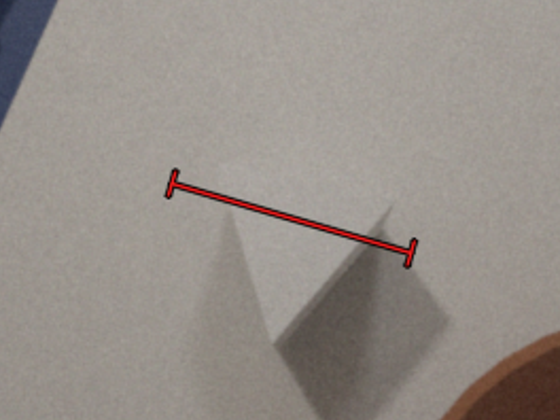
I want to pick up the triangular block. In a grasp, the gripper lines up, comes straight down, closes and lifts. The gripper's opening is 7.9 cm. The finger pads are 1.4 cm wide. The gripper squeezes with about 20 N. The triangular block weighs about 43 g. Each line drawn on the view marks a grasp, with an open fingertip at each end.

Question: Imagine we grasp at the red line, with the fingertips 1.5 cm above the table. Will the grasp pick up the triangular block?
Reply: Yes
